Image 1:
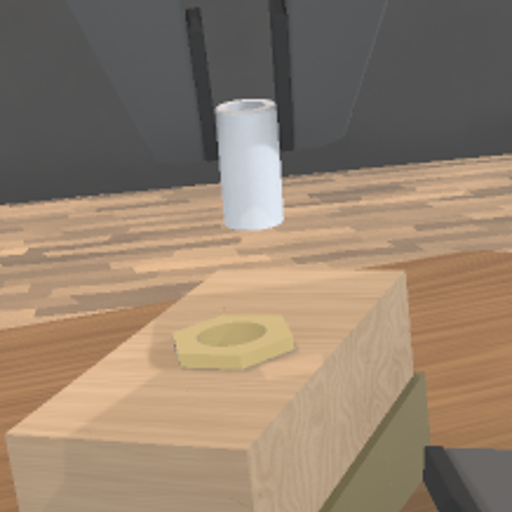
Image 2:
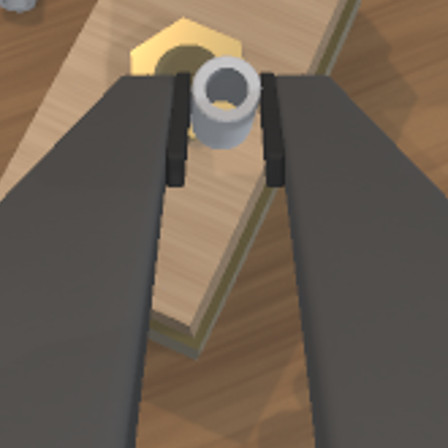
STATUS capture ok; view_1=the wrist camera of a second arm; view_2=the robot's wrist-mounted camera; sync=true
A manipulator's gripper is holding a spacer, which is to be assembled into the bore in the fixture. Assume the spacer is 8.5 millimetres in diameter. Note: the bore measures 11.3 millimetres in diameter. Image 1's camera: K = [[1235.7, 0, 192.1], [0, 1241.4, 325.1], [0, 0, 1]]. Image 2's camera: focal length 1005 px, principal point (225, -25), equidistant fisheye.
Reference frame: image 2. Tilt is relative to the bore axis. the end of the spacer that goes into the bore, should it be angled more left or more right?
right

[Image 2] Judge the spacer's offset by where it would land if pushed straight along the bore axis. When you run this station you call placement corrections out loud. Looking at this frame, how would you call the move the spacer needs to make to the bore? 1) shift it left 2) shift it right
1

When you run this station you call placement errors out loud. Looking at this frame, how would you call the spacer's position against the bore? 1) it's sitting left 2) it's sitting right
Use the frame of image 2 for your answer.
2

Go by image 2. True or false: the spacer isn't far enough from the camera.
True

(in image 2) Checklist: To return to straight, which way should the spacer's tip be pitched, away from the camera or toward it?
The tip should be pitched 4.5° toward the camera.
